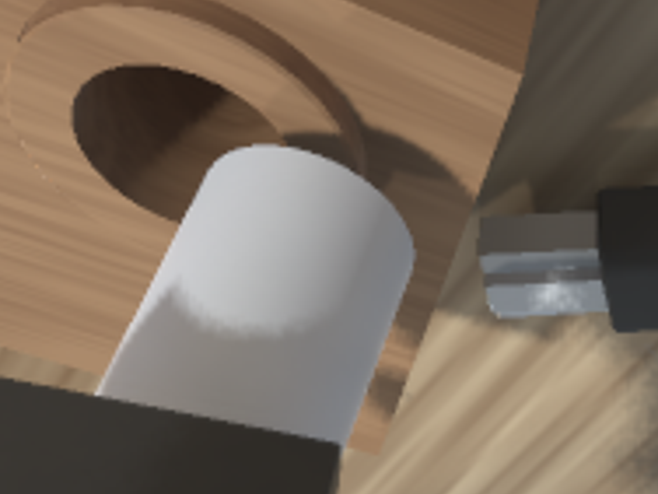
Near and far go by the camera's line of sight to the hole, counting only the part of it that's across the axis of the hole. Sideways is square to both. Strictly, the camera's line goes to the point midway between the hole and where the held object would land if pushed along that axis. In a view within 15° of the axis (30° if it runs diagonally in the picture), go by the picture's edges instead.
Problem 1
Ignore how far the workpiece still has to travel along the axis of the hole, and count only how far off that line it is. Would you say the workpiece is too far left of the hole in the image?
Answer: No
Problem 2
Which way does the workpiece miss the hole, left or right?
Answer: right
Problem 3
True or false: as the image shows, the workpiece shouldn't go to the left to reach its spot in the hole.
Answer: False
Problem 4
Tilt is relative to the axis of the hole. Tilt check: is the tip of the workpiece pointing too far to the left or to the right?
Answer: right
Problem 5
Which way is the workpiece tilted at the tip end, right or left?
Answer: Right
